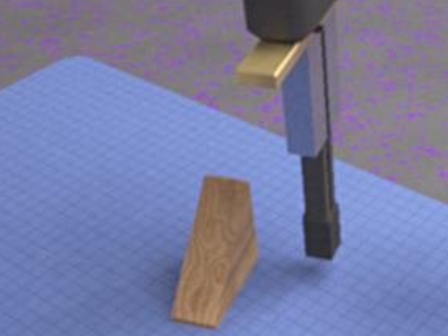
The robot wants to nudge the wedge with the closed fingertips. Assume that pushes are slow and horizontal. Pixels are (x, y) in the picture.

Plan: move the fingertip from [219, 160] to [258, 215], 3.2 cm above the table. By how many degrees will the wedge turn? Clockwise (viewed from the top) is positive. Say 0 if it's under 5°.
23

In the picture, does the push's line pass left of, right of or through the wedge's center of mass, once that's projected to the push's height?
Right of it

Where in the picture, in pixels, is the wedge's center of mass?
[219, 251]

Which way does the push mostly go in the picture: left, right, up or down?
down
